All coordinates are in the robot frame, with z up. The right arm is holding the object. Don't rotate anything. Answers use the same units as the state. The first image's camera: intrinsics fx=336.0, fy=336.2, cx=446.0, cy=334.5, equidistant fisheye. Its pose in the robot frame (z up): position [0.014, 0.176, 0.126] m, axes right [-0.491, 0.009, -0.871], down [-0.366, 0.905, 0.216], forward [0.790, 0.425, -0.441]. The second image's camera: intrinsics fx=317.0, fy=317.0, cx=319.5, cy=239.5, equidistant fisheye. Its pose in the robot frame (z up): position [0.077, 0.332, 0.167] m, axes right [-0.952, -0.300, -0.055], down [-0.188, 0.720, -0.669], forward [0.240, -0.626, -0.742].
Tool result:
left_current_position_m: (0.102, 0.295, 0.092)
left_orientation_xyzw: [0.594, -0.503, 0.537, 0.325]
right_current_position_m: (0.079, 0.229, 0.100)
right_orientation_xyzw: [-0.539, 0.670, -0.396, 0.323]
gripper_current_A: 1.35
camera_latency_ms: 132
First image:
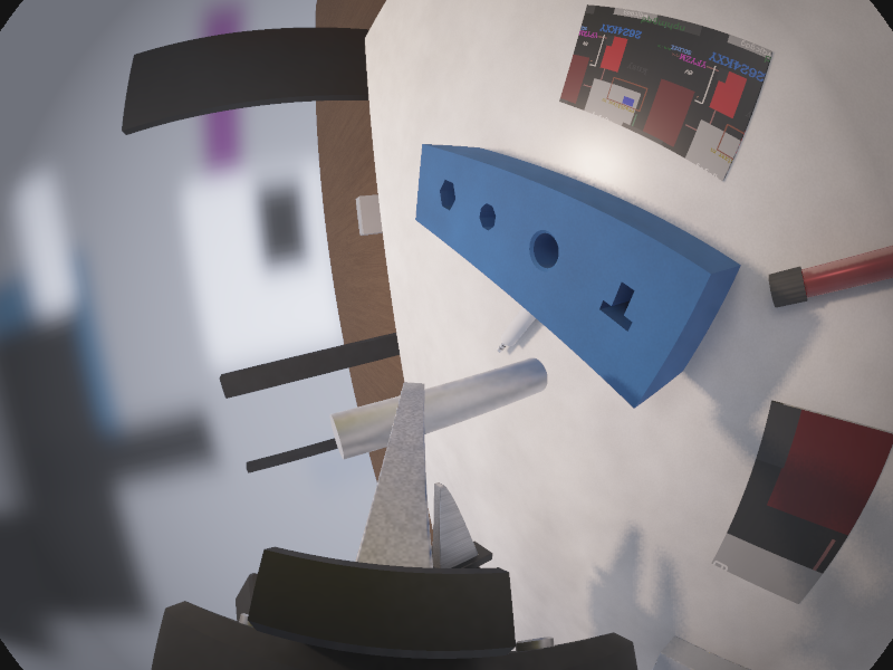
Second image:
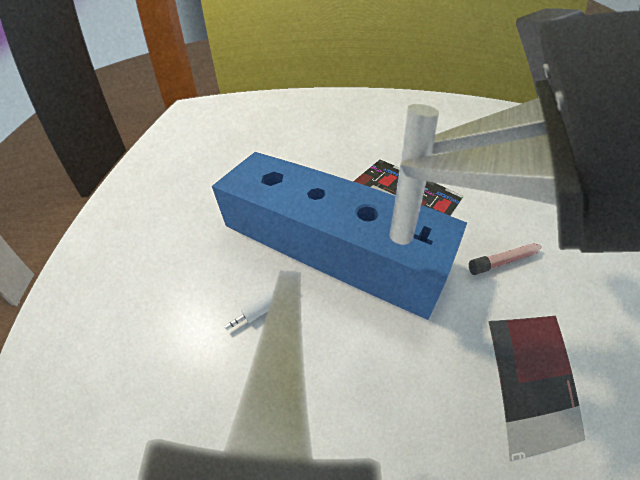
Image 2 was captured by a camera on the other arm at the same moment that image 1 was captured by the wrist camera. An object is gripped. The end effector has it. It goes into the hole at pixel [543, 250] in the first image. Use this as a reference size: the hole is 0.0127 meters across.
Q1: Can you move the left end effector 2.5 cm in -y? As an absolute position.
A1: (0.102, 0.270, 0.092)
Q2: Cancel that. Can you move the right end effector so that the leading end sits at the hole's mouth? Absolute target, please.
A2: (0.100, 0.196, 0.080)
